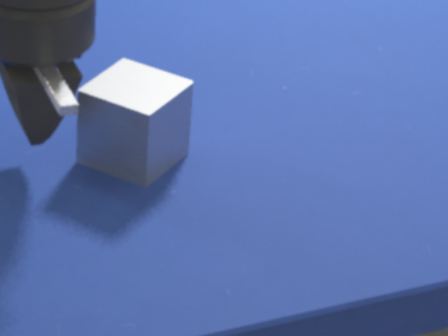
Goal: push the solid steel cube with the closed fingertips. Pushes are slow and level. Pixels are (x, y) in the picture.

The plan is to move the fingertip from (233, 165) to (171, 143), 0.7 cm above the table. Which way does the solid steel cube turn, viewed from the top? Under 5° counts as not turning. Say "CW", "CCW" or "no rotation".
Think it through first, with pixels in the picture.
In the picture, it goes mostly left.
The center of mass is at (134, 122). Projected to the push's height, it's at (133, 146).
The push's line passes above the center of mass.
Pushing left, above the center of mass, turns it counterclockwise.
Answer: CCW
